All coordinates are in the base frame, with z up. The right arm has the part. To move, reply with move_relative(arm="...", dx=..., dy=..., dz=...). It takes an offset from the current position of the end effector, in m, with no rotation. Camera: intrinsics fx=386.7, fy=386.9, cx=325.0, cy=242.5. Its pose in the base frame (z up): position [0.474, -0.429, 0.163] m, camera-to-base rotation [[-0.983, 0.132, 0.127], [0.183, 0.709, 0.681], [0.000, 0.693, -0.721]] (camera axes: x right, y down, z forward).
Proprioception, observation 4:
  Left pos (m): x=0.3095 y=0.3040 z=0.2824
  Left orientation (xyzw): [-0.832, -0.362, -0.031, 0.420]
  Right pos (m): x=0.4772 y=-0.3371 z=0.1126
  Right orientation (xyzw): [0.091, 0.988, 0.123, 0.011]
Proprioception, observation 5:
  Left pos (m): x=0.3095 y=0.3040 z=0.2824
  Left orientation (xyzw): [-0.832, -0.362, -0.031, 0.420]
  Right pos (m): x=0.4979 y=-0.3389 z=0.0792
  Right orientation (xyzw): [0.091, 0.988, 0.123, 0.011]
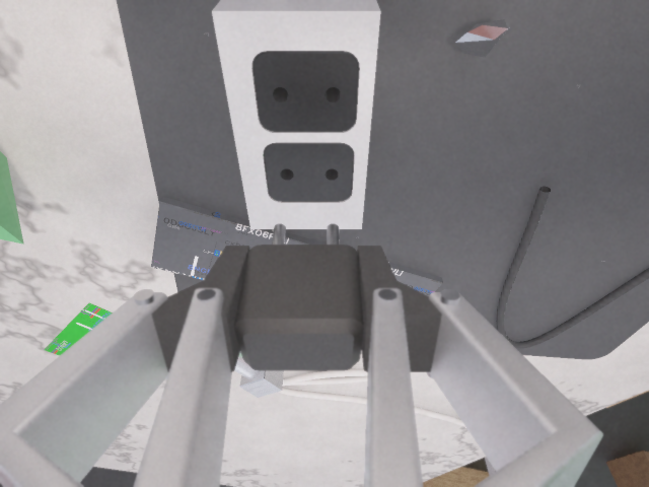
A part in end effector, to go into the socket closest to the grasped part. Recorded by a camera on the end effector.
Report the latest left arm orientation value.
[-0.832, -0.362, -0.031, 0.420]
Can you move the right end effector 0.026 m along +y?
move_relative(arm="right", dx=0.0000, dy=0.0260, dz=0.0000)
